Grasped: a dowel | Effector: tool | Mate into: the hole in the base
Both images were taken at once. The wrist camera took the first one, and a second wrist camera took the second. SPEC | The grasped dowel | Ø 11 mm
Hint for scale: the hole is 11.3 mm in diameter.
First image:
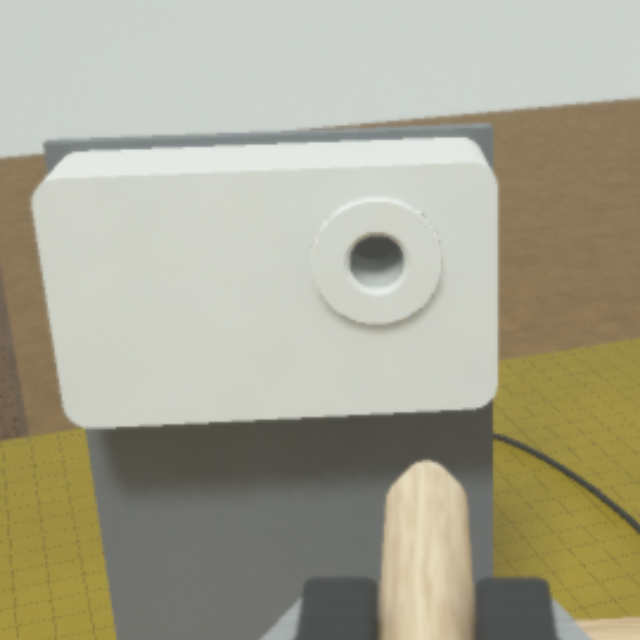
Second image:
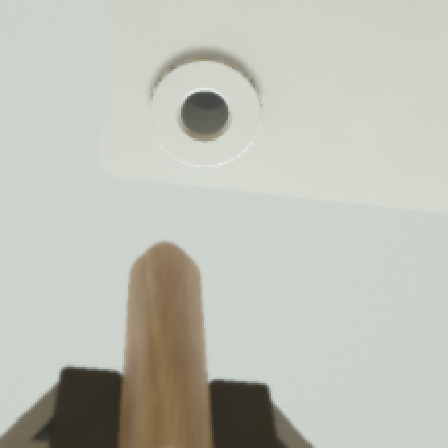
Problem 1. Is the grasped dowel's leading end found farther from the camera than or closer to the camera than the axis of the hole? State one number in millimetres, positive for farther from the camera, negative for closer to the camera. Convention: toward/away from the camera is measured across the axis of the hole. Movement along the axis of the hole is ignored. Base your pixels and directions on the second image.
-4.3

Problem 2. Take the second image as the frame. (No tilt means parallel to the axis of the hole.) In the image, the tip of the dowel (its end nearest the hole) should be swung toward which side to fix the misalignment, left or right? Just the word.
right

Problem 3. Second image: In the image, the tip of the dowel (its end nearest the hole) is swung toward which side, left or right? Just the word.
left

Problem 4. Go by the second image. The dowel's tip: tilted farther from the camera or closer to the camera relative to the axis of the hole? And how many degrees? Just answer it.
1° farther

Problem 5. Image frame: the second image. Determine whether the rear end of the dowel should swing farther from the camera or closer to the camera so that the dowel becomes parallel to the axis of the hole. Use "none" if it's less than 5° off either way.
none

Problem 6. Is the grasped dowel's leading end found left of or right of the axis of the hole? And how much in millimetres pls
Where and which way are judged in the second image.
3.7 mm left

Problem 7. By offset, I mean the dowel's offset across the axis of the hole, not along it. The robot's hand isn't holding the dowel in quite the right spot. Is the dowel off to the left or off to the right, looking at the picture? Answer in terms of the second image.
It's off to the left.
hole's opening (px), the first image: [377, 263]
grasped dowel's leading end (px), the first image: [426, 481]
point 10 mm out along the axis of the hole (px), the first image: [379, 279]
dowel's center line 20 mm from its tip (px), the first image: [426, 559]
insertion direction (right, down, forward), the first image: [-0.07, -0.39, 0.92]
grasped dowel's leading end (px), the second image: [164, 259]
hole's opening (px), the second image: [204, 114]
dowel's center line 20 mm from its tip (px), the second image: [165, 323]
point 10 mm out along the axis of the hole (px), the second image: [203, 128]
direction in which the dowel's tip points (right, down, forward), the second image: [0.00, -0.40, 0.91]
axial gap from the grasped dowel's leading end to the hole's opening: 85.3 mm
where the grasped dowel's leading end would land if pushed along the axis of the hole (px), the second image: [191, 95]
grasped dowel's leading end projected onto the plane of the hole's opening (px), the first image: [395, 283]
